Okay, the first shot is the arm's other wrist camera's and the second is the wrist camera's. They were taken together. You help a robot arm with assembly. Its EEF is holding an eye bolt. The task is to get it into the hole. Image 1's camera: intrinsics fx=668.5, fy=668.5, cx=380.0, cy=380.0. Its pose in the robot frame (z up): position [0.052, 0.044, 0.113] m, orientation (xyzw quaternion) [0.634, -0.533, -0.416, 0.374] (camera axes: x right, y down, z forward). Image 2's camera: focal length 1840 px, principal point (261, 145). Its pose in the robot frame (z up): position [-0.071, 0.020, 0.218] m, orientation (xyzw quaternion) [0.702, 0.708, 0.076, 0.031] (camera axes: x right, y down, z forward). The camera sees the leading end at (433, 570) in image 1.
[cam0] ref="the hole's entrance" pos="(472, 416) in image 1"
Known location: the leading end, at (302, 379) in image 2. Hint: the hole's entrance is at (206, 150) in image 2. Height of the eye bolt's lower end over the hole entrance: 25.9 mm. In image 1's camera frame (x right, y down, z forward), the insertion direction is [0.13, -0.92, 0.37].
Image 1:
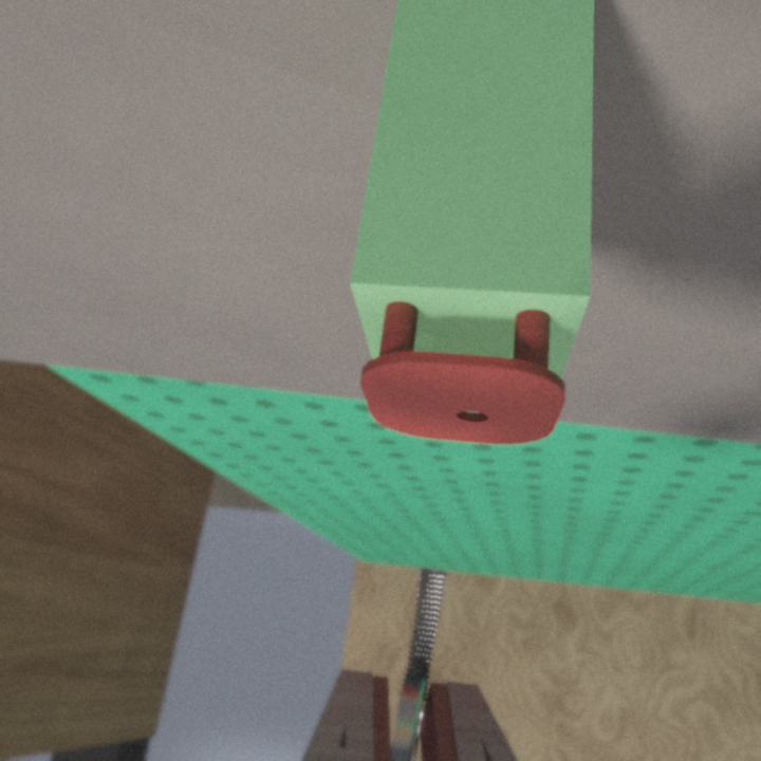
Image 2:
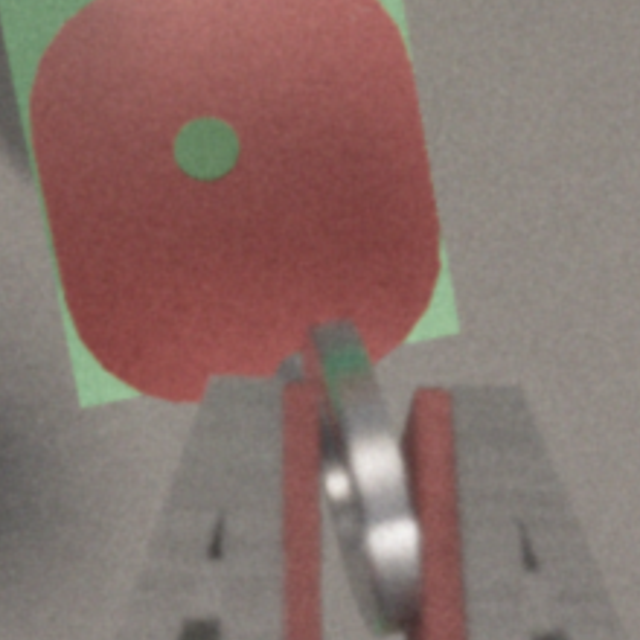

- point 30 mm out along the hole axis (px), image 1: (456, 612)
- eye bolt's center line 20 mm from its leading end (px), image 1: (407, 739)
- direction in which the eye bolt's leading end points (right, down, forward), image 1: [0.19, -0.92, 0.35]
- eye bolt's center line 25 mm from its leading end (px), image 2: (371, 499)
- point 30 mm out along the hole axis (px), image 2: (223, 224)
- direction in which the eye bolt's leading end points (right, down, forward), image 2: [-0.12, -0.12, 0.99]
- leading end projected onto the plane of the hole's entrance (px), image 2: (274, 288)
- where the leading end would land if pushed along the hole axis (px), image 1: (451, 387)

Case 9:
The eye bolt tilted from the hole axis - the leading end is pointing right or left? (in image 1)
right

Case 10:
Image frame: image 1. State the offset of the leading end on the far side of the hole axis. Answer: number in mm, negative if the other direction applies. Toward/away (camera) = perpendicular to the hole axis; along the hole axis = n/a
-11.8

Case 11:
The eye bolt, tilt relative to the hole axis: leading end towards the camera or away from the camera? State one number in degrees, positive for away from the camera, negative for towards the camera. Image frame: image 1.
-1
